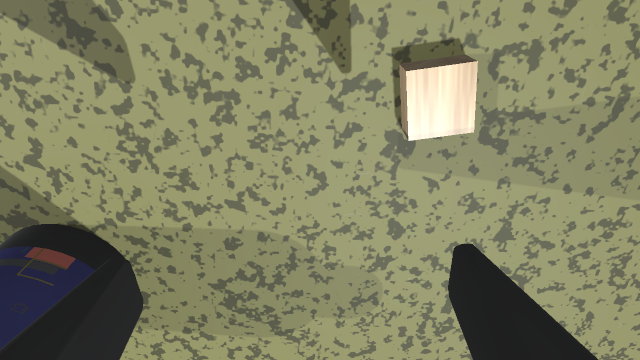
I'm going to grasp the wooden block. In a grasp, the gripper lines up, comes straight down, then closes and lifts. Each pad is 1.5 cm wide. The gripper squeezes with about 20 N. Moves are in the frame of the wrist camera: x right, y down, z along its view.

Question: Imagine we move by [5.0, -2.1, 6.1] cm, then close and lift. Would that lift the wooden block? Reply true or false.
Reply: false

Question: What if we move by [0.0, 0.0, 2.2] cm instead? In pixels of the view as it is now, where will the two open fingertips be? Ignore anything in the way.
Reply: [175, 260] and [422, 250]
